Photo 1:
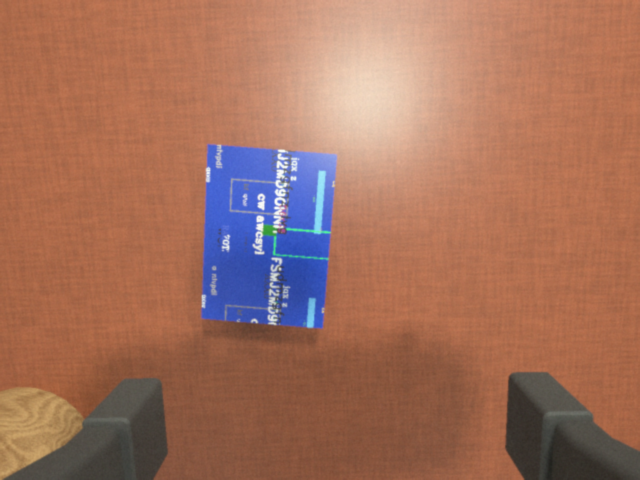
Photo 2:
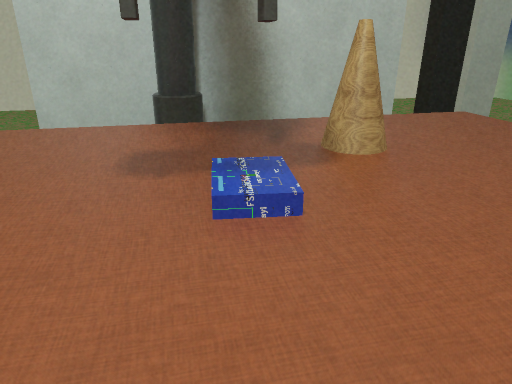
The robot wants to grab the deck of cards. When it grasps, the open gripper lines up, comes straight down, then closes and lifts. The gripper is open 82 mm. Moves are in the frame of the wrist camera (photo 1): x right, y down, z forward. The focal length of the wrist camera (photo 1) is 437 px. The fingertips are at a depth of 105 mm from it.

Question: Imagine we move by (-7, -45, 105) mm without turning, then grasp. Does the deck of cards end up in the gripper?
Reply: No
